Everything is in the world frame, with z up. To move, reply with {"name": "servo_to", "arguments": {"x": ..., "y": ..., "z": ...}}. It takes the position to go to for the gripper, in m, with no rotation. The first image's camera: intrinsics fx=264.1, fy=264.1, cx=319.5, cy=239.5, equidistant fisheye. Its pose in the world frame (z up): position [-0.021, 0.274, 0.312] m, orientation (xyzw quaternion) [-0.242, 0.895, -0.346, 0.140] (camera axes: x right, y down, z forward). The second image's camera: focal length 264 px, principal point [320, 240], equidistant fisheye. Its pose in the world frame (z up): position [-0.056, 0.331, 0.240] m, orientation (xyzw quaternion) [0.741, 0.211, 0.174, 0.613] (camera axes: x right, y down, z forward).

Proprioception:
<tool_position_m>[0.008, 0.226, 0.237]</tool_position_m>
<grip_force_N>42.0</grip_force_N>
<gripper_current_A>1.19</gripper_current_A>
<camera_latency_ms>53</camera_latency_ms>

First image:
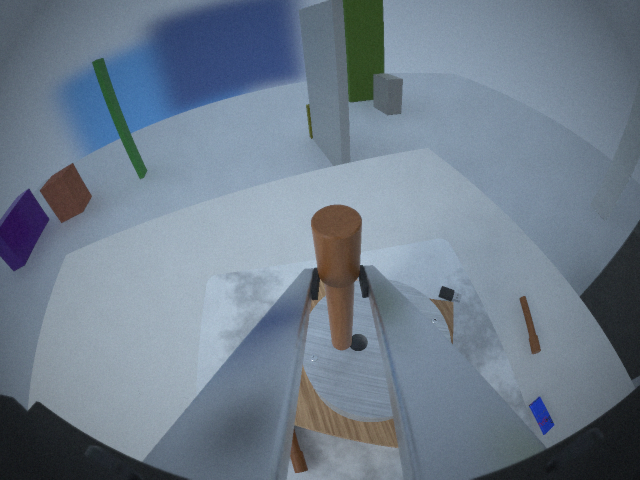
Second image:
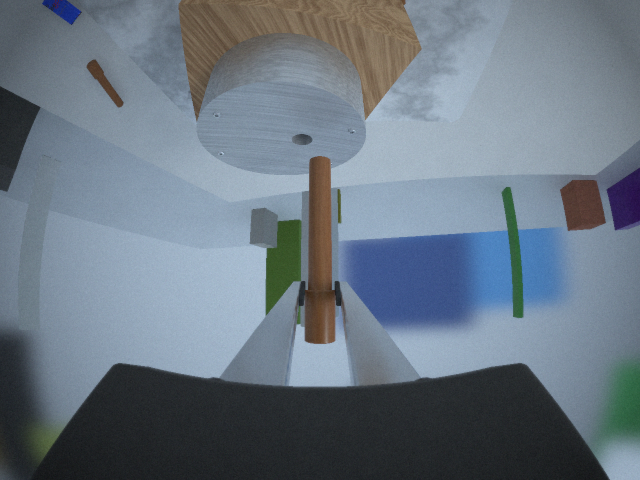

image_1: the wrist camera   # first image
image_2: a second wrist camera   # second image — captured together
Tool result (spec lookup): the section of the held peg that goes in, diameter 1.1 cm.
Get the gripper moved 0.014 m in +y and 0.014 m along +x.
{"name": "servo_to", "arguments": {"x": 0.022, "y": 0.240, "z": 0.237}}
